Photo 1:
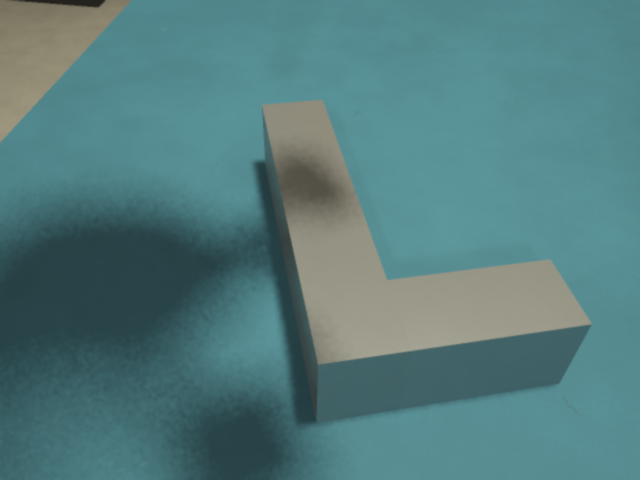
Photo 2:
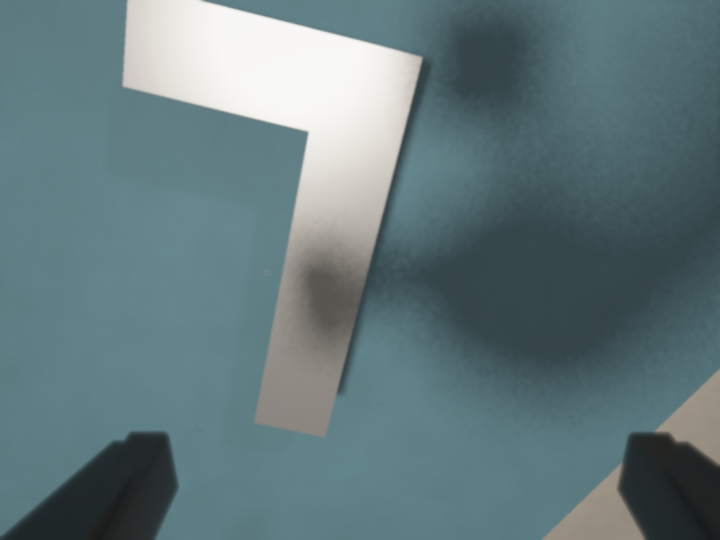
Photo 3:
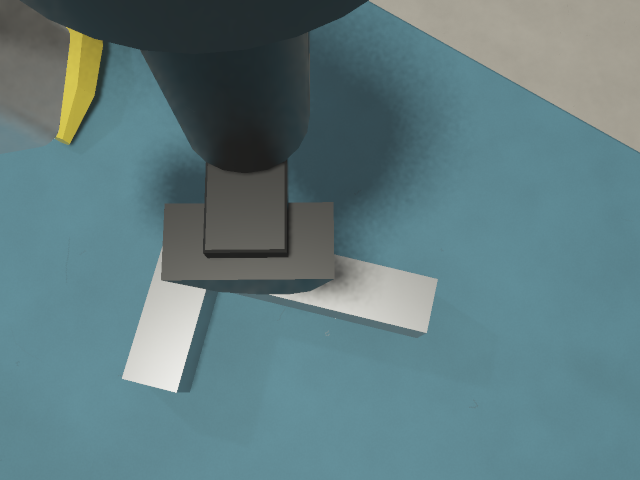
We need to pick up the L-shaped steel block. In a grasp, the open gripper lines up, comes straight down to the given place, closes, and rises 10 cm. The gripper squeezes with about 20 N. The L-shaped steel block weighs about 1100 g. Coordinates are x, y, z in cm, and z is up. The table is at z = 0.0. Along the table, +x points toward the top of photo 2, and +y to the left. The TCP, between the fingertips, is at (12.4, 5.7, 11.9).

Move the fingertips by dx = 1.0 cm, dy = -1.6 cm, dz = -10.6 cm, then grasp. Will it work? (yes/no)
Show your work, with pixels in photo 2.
Open fingertips: (333, 208) and (535, 205)
Their height above the table: 1.2 cm
Way in: a finger hits the L-shaped steel block at (324, 207).
Answer: no
